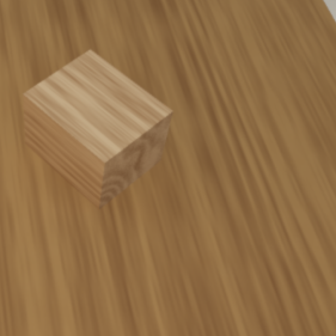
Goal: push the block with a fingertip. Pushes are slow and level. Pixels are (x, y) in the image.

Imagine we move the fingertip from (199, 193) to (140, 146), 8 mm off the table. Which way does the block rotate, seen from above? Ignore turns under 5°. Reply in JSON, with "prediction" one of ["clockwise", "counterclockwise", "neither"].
{"prediction": "counterclockwise"}
